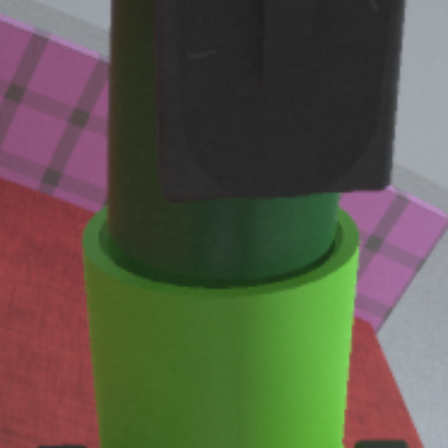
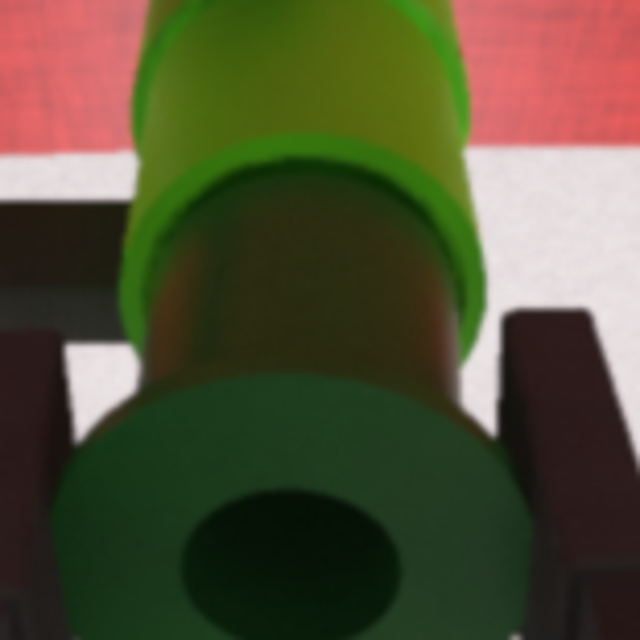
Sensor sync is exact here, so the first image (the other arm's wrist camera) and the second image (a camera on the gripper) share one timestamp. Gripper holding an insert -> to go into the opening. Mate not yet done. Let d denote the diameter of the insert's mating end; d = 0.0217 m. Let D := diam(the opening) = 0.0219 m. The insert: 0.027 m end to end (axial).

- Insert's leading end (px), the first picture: (220, 222)
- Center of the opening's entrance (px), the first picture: (221, 230)
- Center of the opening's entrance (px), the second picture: (304, 299)
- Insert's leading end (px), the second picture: (303, 305)
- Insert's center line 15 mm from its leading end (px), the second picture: (296, 440)
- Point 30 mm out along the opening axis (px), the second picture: (312, 577)
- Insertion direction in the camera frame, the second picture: [-0.11, -0.63, 0.77]
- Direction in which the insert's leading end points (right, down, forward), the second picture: [-0.07, -0.67, 0.74]
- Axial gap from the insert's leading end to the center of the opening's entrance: 1 mm
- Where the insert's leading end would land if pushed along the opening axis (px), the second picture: (303, 299)
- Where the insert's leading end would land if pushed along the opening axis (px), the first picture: (220, 230)

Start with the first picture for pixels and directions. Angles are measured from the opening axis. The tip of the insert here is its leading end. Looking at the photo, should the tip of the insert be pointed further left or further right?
It should be pointed further right.

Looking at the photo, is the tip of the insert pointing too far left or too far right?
It's pointing too far left.

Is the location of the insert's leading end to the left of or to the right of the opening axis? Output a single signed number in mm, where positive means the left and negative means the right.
0

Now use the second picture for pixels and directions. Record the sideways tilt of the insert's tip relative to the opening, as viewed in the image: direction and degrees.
Right, 2.6°

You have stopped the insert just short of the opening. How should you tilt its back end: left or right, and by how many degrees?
Right, 2.6°
